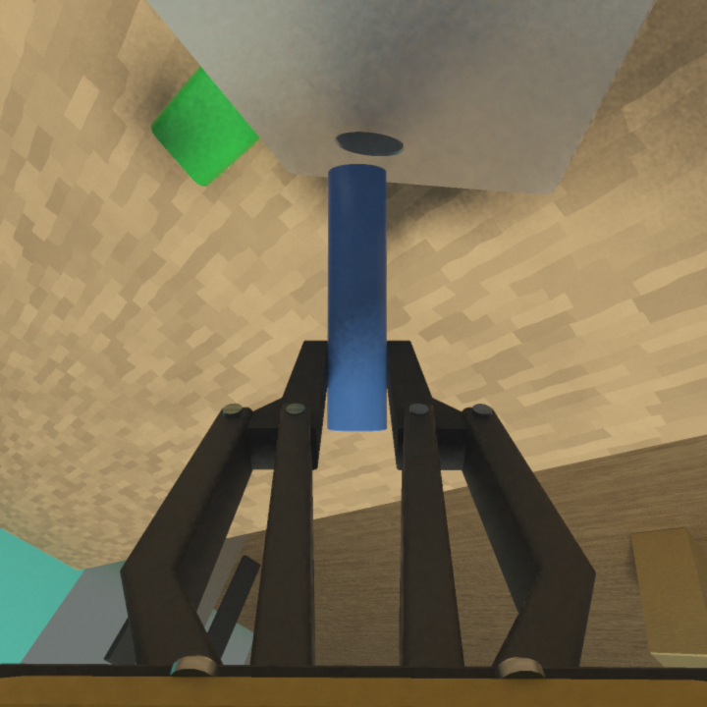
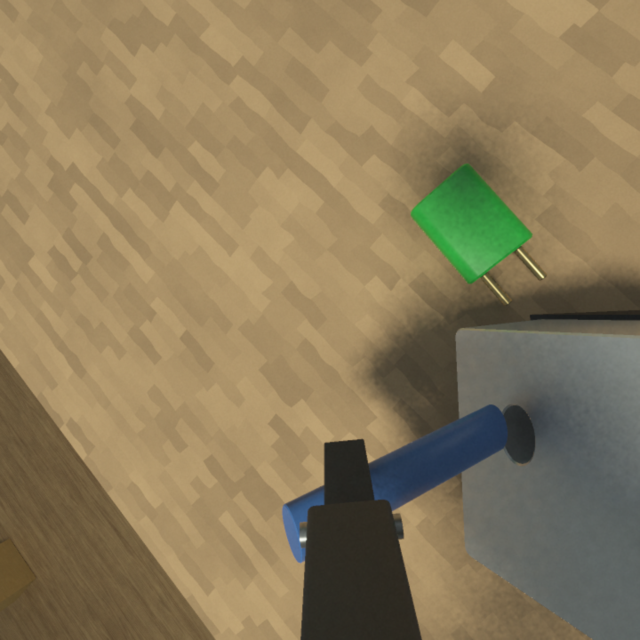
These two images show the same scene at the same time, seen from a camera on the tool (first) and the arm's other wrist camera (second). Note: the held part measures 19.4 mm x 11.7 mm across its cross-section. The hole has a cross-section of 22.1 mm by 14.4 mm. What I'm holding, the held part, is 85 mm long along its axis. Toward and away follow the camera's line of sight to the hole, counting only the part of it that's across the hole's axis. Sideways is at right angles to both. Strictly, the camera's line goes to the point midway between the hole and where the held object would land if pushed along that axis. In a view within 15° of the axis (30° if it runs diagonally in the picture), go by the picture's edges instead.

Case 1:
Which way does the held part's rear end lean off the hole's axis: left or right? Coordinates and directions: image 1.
Right
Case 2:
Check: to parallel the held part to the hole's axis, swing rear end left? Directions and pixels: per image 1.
Yes
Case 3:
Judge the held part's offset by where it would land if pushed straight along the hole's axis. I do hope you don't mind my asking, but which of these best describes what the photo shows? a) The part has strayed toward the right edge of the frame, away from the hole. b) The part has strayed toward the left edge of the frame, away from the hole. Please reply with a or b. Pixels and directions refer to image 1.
b
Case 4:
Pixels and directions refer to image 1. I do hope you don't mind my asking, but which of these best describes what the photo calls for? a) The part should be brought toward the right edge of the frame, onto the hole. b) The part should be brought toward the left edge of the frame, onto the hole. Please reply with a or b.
a
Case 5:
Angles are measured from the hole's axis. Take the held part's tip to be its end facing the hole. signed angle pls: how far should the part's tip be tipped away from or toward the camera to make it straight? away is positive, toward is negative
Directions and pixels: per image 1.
-3°
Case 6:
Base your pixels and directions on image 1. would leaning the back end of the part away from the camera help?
yes
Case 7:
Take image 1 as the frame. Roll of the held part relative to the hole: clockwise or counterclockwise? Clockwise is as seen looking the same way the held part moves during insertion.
Clockwise
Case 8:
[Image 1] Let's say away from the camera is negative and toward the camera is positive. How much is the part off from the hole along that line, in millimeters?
-4.2 mm
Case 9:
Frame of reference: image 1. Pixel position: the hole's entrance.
(369, 144)
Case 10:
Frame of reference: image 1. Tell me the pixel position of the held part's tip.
(357, 171)
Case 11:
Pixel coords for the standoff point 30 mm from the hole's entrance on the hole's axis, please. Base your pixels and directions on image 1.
(353, 235)
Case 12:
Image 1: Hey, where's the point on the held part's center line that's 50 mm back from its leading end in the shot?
(357, 321)
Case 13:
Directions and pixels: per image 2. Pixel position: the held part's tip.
(494, 427)
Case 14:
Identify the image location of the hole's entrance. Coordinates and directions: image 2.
(516, 434)
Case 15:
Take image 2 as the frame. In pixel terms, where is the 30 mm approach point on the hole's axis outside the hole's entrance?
(457, 452)
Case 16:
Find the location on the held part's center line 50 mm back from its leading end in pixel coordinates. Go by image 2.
(388, 483)
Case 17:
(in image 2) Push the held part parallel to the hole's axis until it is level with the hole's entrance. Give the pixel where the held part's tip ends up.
(508, 423)
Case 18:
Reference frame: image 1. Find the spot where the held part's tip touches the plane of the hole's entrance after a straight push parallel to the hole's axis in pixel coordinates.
(361, 148)
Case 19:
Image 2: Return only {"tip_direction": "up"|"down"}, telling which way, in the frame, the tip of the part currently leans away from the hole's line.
{"tip_direction": "up"}
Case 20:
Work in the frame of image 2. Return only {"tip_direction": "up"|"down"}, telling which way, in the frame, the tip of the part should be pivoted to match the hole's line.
{"tip_direction": "down"}
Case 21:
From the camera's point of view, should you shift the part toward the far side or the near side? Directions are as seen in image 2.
The near side
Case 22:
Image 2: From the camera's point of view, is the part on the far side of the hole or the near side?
The far side
